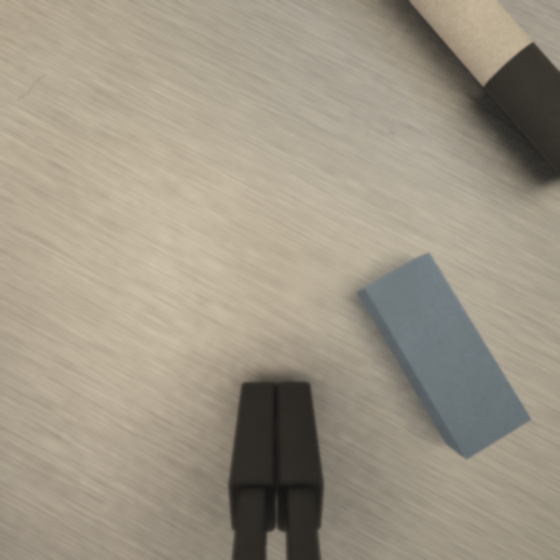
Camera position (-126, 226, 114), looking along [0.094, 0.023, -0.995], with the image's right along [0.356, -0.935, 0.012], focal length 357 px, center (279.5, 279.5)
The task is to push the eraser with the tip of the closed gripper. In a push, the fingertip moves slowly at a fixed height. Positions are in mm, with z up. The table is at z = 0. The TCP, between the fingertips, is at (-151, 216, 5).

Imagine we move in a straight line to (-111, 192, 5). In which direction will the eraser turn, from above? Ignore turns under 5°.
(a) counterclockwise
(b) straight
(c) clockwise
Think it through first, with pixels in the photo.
The push goes from (276, 403) to (397, 306).
In the photo, it goes mostly right.
The center of mass is at (437, 351).
The push's line passes above the center of mass.
Pushing right, above the center of mass, turns it clockwise.
Answer: c

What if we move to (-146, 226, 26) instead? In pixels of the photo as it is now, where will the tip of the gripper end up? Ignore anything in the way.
(246, 392)
